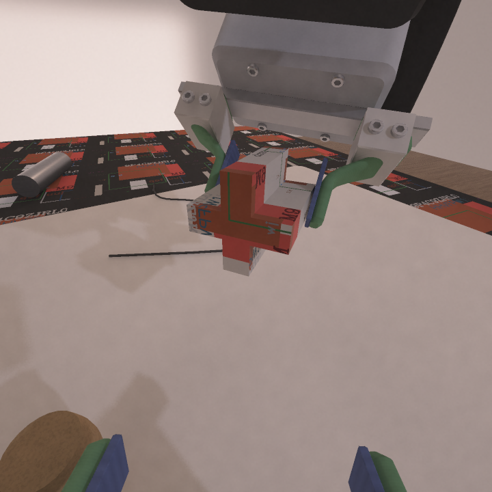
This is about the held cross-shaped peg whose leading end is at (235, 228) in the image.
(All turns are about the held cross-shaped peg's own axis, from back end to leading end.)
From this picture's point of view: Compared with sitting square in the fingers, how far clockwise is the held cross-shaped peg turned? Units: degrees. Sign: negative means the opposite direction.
-5

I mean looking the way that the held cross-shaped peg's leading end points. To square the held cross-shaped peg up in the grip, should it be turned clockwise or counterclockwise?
Counterclockwise
